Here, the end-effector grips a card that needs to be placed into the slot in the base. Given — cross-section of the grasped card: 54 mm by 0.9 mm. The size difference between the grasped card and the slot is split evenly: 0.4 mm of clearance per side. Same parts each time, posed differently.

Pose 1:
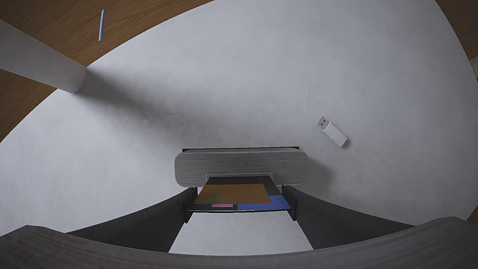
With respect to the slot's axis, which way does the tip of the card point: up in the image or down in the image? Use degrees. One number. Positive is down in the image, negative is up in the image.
0
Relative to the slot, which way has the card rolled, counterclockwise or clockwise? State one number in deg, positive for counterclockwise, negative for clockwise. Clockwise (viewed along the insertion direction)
0
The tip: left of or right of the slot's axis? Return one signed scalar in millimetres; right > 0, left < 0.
0.0
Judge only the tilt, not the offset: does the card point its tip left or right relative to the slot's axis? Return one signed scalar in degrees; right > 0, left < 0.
0
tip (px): x=239, y=177
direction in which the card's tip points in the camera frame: [0.00, -0.01, 1.00]

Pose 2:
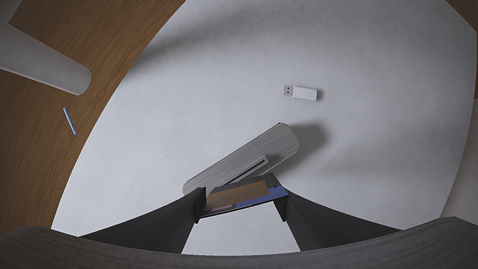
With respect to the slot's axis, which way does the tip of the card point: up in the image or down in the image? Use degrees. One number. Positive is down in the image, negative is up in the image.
-1
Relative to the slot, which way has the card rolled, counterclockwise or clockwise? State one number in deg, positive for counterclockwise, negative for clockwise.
-17
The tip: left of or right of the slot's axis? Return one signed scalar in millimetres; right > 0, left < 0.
2.9
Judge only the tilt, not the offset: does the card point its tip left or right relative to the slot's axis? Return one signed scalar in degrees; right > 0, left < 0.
1
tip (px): x=243, y=180
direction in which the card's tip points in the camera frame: [0.05, 0.04, 1.00]

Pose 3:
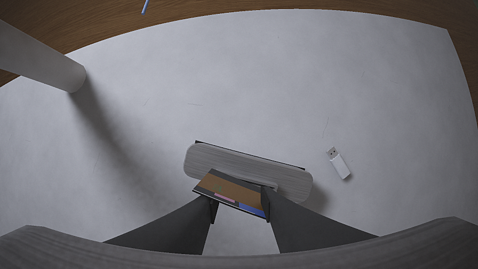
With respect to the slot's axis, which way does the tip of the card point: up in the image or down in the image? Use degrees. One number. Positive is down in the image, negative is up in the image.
0
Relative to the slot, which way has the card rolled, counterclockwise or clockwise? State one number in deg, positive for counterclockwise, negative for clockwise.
-7
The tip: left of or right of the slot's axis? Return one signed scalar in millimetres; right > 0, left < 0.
-6.6
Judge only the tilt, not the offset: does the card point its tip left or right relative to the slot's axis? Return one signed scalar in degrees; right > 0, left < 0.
0
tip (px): x=239, y=179
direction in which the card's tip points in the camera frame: [-0.01, 0.02, 1.00]

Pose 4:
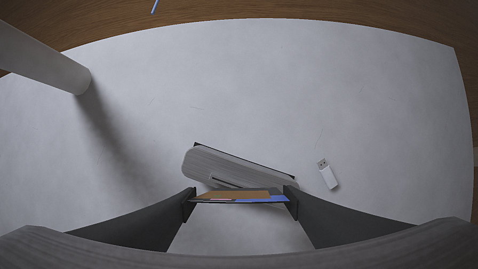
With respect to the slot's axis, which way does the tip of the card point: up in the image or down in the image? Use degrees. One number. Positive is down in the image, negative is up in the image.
10
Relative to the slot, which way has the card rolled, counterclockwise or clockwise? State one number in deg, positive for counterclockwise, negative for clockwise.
20
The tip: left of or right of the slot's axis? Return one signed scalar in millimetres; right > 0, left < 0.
8.1
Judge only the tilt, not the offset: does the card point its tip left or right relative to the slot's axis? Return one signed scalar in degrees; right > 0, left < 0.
5
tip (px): x=246, y=188
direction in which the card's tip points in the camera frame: [0.09, 0.16, 0.98]

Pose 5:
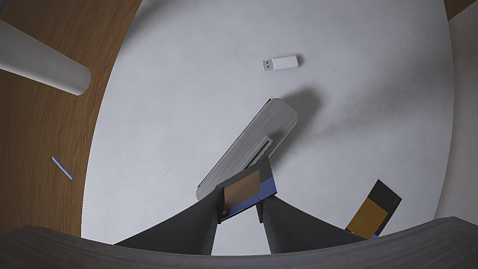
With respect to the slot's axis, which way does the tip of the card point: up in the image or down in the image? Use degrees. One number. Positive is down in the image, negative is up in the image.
-6
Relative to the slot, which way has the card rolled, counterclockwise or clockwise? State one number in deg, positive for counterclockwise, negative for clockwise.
-19
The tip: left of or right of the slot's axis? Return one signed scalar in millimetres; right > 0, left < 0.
-7.2
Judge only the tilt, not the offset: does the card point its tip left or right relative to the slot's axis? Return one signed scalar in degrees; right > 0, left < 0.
5
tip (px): x=241, y=171
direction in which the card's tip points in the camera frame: [0.08, -0.11, 0.99]
